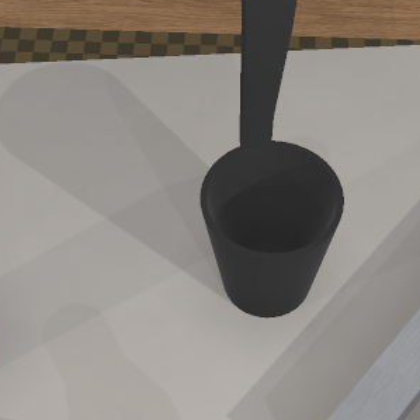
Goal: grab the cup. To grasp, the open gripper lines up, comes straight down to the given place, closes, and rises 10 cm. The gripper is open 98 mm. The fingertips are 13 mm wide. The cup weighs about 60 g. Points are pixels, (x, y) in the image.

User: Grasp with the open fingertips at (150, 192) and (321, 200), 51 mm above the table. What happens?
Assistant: A finger hits the cup on the way in.
